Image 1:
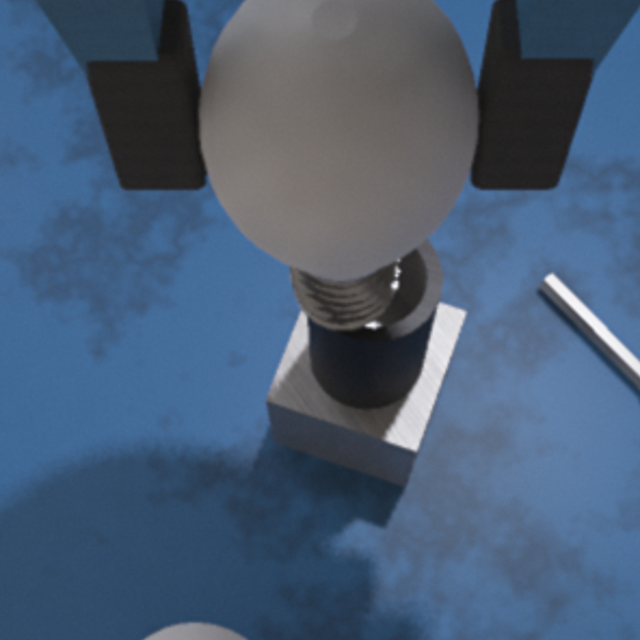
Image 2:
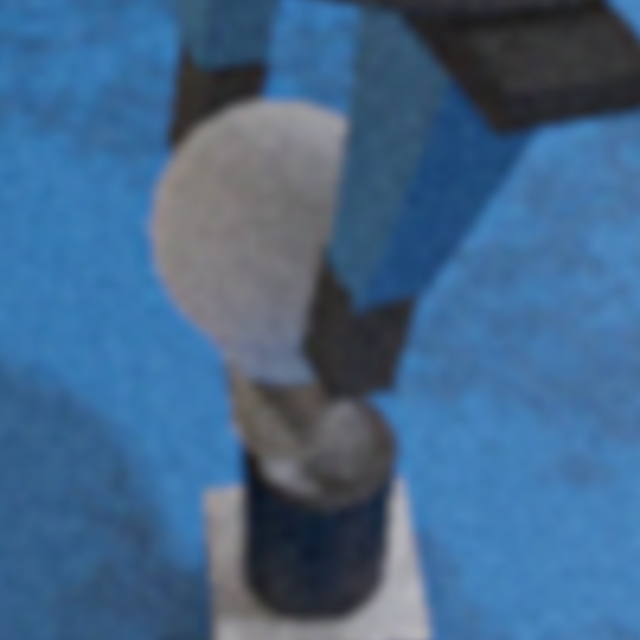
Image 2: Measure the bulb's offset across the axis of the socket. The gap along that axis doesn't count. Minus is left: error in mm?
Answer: -4.2 mm

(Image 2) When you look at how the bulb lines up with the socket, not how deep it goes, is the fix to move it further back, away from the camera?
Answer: No

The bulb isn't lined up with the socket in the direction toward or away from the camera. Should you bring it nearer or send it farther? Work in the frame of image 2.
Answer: Nearer

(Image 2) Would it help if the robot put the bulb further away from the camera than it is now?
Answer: No

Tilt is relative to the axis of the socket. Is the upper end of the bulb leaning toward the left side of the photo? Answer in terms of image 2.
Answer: Yes

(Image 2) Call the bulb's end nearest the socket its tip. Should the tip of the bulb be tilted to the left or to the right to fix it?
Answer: The tip should be tilted to the left.

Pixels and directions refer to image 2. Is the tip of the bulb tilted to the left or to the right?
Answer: The tip is tilted to the right.
